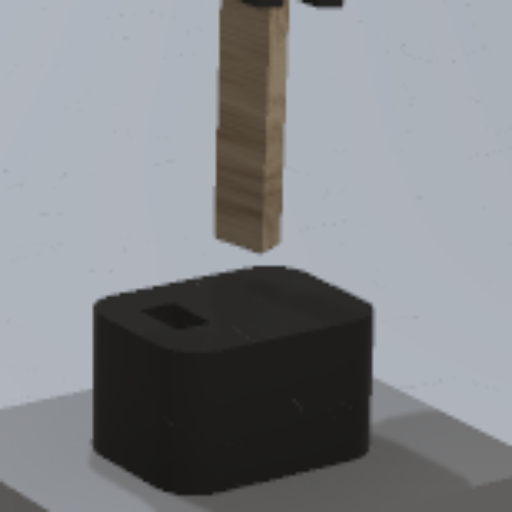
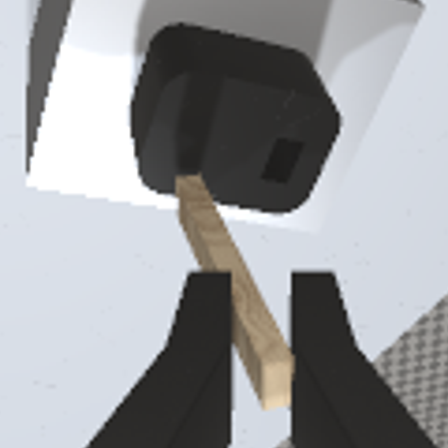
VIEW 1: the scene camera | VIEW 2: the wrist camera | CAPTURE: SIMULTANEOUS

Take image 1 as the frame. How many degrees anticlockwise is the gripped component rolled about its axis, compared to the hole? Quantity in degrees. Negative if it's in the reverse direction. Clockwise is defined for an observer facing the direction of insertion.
19
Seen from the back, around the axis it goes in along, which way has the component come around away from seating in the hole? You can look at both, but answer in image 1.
Counterclockwise
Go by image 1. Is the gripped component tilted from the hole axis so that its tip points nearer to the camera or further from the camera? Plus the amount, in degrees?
7° further
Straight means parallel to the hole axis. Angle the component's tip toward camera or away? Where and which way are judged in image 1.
toward
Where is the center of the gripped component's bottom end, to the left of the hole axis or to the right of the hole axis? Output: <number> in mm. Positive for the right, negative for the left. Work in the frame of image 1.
10.6
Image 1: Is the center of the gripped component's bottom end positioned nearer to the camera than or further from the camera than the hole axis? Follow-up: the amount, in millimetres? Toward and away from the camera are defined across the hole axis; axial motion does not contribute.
17.4 mm further
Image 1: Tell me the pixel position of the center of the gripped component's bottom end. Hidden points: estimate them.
(247, 243)
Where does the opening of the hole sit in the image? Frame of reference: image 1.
(175, 316)
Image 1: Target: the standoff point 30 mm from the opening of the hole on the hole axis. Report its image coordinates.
(178, 123)
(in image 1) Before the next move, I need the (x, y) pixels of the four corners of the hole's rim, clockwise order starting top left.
(139, 310), (173, 303), (212, 322), (177, 330)
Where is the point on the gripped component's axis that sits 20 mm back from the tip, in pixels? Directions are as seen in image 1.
(251, 123)
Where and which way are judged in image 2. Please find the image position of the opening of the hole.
(282, 161)
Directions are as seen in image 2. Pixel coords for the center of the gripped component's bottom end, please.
(187, 195)
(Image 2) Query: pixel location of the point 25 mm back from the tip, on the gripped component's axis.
(221, 264)
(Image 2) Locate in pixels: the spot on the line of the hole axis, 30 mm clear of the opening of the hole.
(318, 251)
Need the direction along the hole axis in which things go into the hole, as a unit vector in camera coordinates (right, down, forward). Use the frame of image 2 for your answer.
[-0.20, -0.69, 0.70]
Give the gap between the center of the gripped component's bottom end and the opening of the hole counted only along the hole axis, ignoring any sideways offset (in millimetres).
6.0
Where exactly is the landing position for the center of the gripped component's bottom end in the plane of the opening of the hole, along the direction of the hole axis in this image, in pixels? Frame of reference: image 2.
(183, 178)
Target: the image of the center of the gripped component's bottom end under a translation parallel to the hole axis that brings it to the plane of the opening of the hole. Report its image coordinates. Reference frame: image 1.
(246, 279)
